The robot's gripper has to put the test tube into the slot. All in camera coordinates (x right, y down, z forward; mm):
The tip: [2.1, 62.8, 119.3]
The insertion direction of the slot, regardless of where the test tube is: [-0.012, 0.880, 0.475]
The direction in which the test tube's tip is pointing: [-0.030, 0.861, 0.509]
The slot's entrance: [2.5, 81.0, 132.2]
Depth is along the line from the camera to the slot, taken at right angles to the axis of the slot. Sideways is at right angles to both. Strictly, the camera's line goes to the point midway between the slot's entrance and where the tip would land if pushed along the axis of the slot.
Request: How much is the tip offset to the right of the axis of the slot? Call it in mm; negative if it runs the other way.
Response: -0.6
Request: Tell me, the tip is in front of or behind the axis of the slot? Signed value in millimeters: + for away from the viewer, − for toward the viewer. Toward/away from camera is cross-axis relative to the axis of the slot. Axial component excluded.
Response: -2.7
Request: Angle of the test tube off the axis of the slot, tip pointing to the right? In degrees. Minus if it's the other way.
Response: -1
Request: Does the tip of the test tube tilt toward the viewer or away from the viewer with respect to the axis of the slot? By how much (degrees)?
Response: 2° away
